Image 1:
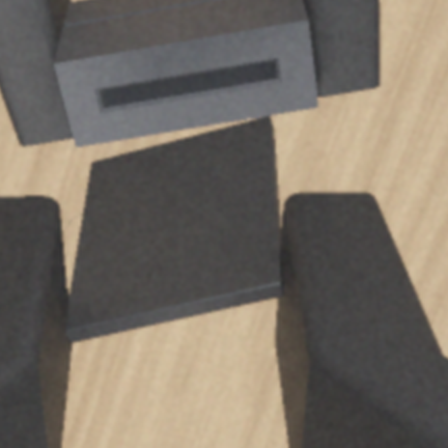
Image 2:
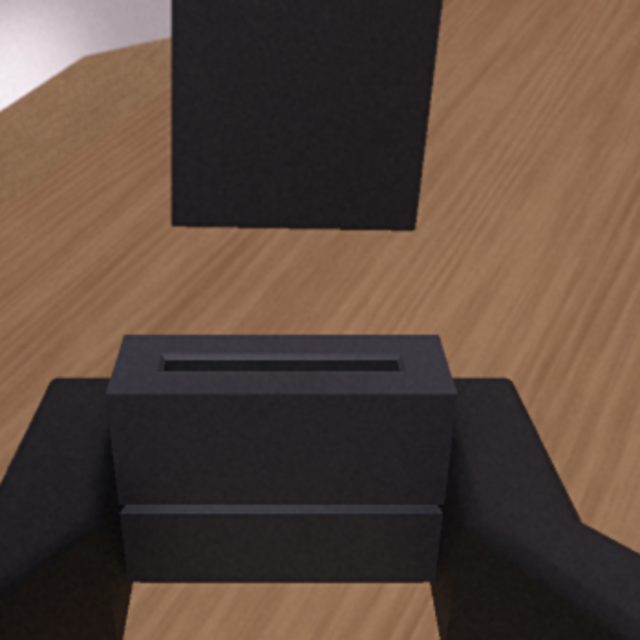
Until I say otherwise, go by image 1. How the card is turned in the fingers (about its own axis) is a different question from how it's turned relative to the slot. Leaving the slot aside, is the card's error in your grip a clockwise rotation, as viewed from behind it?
No

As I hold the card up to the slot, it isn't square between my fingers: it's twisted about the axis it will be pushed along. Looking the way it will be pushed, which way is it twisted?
Counterclockwise

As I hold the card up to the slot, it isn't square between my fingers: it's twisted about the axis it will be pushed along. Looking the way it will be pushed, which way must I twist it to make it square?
Clockwise

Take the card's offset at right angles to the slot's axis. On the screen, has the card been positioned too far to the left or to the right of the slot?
It has been positioned too far to the left.

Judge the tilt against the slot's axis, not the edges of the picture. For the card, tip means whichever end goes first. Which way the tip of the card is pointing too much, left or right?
It points too much to the right.

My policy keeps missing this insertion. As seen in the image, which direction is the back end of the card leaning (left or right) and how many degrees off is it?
Left, 2 degrees

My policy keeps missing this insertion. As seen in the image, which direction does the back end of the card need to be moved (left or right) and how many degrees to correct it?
Right, 2 degrees

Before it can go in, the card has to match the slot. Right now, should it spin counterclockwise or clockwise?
clockwise

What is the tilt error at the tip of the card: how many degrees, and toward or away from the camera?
7° toward the camera

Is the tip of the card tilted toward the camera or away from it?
toward

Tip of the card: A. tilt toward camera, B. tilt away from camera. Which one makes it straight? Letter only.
B

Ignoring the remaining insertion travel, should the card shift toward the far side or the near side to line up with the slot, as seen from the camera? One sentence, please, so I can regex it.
It should shift toward the near side.

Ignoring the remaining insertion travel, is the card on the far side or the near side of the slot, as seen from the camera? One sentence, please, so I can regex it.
It is on the far side.

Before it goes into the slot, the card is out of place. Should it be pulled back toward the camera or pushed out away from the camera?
Pulled back
